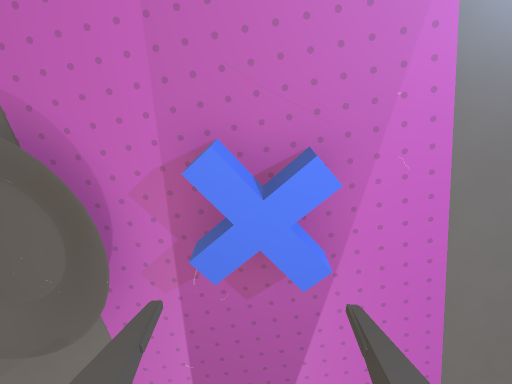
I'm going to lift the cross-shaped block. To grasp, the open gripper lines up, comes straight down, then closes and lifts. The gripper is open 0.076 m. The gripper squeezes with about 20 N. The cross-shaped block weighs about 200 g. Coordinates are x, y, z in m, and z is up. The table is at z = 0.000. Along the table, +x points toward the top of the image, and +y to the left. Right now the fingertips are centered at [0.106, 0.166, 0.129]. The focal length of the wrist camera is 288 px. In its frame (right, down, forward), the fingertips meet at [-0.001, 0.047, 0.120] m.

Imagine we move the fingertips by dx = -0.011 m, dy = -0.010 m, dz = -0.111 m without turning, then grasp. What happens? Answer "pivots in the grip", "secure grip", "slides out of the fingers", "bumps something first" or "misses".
secure grip

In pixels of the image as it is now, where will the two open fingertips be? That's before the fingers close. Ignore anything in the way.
[220, 215] and [316, 217]

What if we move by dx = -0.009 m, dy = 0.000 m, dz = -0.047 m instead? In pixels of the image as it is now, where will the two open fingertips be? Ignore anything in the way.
[189, 259] and [321, 261]

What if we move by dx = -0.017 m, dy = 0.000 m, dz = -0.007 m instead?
[172, 322] and [337, 325]

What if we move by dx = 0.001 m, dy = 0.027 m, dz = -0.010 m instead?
[110, 284] and [279, 287]

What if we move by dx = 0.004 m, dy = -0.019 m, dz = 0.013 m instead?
[202, 321] and [409, 325]

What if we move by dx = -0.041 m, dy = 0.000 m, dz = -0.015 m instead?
[181, 346] and [328, 349]

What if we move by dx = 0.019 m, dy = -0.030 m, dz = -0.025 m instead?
[238, 234] and [399, 237]

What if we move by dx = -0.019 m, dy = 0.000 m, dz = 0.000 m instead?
[167, 337] and [341, 341]
